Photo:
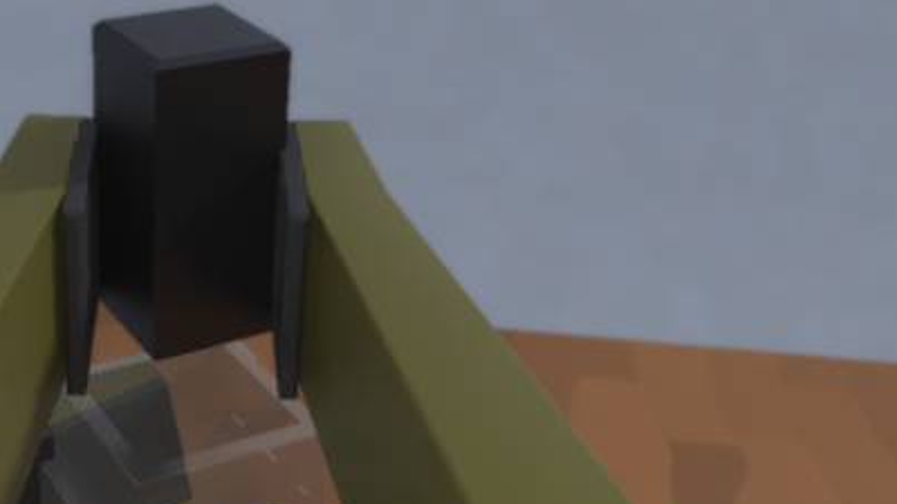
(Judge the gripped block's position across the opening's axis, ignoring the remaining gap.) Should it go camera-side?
Yes.

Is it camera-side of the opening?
No.

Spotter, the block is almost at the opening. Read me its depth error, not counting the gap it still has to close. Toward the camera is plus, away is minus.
-1 mm

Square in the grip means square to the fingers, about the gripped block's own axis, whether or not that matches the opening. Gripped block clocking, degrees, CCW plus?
+27.4°

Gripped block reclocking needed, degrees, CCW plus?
-27.4°
